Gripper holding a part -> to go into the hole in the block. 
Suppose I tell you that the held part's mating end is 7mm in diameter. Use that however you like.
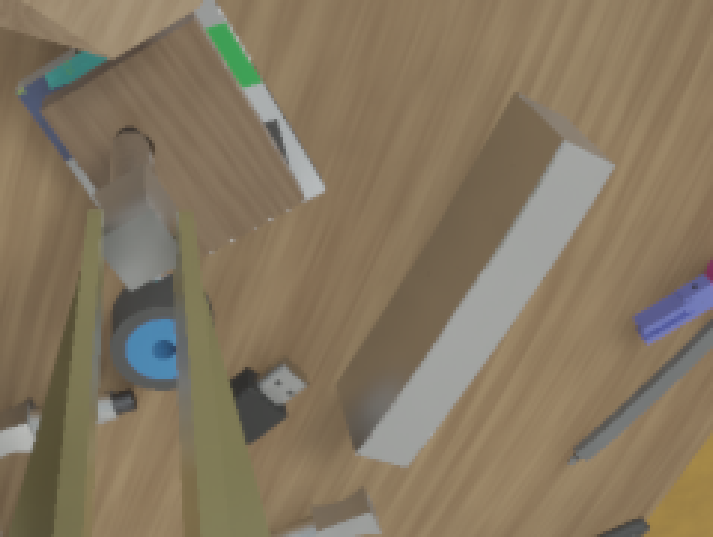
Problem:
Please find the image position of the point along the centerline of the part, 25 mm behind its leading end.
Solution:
(134, 184)

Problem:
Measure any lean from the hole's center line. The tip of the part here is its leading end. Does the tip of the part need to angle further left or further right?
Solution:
Further right

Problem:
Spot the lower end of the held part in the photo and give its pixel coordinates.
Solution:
(129, 139)

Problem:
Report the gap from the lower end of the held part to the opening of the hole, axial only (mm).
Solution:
2.6 mm

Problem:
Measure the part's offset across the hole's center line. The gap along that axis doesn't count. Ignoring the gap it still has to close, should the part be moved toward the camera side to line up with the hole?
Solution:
No

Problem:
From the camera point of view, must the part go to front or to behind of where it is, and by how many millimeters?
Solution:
To behind, 3.8 mm

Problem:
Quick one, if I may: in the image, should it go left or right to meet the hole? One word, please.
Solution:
right

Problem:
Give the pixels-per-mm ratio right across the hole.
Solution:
4.0

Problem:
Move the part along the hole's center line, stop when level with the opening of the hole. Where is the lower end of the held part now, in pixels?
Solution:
(129, 135)

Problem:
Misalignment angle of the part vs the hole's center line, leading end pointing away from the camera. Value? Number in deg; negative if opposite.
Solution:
0.4

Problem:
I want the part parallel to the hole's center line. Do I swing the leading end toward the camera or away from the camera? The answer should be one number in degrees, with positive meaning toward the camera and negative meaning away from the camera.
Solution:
0.4

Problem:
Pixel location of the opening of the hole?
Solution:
(139, 149)
